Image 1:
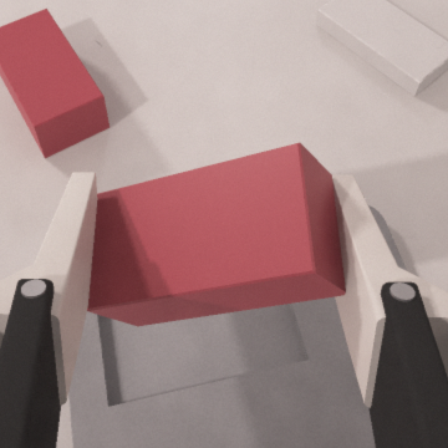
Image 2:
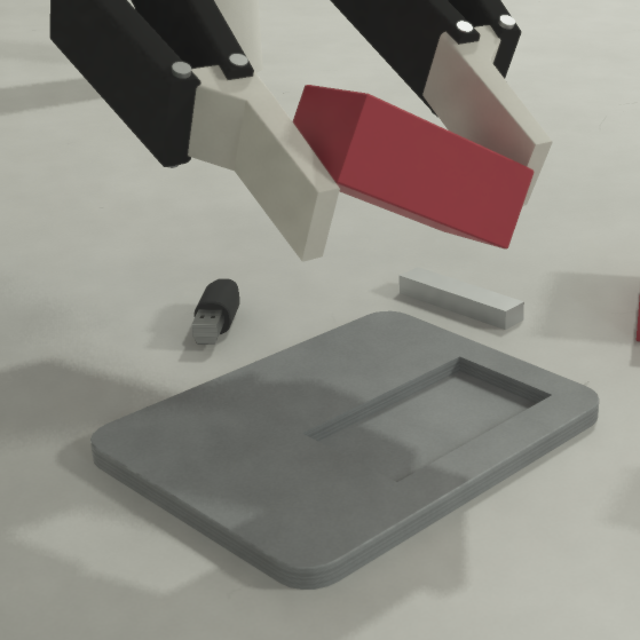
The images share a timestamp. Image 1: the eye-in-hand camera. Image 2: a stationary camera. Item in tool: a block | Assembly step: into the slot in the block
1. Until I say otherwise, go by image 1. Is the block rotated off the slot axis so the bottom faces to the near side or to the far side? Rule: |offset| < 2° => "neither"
far side
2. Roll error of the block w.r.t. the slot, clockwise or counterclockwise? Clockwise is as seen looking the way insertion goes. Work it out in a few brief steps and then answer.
Across its bottom, its midline runs from (230,200) to (236,310)
Matched to the slot, that would run from (220,203) to (248,306)
So it's rolled about 13° clockwise
Answer: clockwise
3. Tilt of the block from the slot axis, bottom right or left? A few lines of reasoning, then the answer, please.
Bottom at (233,252)
20 mm back along its center line: (195,231)
If it were straight, that would be at (236,215)
The difference has a component of 40.8 px left
At about 4.32 px/mm, that's 40.8 / 4.32 = 9.4 mm
Its tail end leans asin(9.4 / 20) = 28° that way, so its bottom points right
Answer: right
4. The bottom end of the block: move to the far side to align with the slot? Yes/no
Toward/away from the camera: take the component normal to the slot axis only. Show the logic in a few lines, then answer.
Image 1: bottom at (233,252), slot at (198,324)
Image 2: bottom at (395,209), slot at (431,413)
Let g be the gap along the axis, d the offset away from image 1's camera, and s the offset to the right in image 1
s ≈ 9.5 mm
In image 1 it looks 16.9 mm out along the axis: 0.32 g + 0.95 d - 0.06 s = 16.9
In image 2 it looks 52.8 mm out along the axis: 0.87 g - 0.42 d - 0.26 s = 52.8
Solving: g = 62.3 mm, d = -2.6 mm
Answer: yes
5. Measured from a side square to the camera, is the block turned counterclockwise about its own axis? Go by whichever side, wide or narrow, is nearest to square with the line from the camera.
yes
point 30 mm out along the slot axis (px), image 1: (197,289)
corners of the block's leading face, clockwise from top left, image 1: (142,220), (331,177), (347,293), (140,324)
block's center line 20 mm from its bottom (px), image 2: (420,136)
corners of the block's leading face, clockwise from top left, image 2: (279,168), (337,183), (505,249), (442,231)
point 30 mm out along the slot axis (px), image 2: (431,317)
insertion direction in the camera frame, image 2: [-0.02, 0.90, 0.43]
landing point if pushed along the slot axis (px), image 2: (397,418)
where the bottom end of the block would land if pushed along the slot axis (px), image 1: (227,334)
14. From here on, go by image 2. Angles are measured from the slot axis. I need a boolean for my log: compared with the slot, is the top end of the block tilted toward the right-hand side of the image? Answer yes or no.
yes
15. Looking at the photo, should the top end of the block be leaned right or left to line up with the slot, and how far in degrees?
Left, 19°
